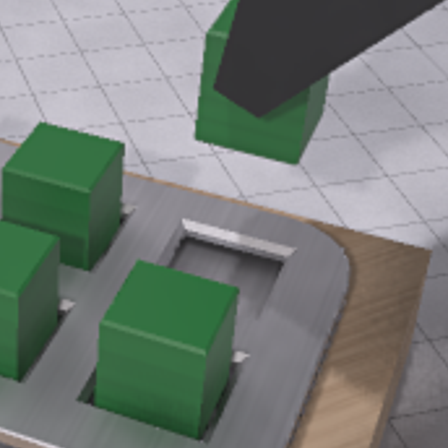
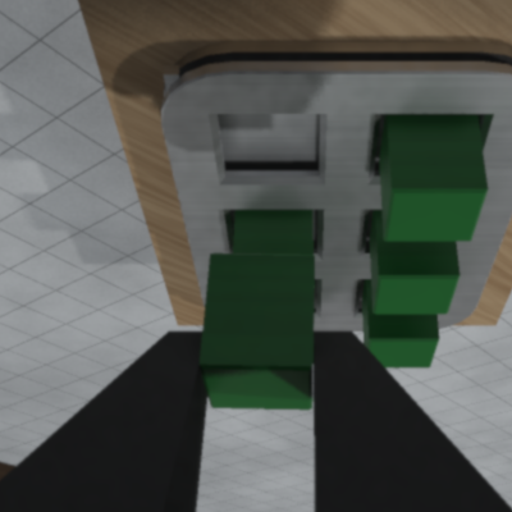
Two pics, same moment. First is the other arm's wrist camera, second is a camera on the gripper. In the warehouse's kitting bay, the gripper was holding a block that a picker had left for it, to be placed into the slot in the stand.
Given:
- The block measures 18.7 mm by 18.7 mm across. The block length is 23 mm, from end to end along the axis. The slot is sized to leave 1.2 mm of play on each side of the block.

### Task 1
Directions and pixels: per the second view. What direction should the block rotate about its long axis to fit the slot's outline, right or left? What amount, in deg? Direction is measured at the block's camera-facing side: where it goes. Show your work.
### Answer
Across its leading end, its midline runs from (218, 277) to (311, 279)
Matched to the slot, that would run from (218, 277) to (311, 279)
So it's rolled about 0°
Final answer: 0 degrees
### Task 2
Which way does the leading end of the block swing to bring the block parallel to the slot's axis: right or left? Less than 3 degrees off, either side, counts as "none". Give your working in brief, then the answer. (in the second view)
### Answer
Leading end at (264, 278)
20 mm back along its center line: (259, 377)
If it were straight, that would be at (261, 377)
The difference has a component of 2.3 px left
At about 5.71 px/mm, that's 2.3 / 5.71 = 0.4 mm
Its rear end leans asin(0.4 / 20) = 1° that way, so its leading end points right
Final answer: none
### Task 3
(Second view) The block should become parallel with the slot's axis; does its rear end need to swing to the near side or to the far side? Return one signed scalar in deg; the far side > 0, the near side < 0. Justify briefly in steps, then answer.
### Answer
If it were straight, the block would be seen about 60° from end-on
It's seen about 60° from end-on
Its rear end leans 60 - 60 = 0°
Final answer: 0
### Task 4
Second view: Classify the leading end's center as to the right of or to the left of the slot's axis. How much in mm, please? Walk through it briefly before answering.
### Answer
Leading end at (264, 278), slot at (270, 151)
Gap along the axis ≈ 33.5 mm
Pushed straight in, it lands at (269, 139)
Its miss has a component of 1.2 px left
Scale that way ≈ 4.72 px/mm
Offset = 1.2 / 4.72 = 0.3 mm
Final answer: 0.3 mm left
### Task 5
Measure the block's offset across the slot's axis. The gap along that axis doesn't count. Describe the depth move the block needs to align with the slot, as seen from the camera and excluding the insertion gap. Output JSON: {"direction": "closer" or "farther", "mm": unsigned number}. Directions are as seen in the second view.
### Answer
{"direction": "farther", "mm": 4.0}
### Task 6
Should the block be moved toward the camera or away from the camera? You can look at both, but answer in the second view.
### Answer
away from the camera
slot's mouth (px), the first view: (220, 267)
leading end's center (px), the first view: (259, 129)
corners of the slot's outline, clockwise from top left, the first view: (185, 223), (288, 251), (258, 315), (150, 284)
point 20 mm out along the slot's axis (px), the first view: (230, 184)
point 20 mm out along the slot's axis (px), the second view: (267, 229)
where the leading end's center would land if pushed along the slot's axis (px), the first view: (240, 273)
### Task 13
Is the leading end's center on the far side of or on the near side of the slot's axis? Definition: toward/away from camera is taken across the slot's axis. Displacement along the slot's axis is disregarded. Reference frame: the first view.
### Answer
near side
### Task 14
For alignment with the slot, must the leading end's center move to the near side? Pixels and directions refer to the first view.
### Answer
no
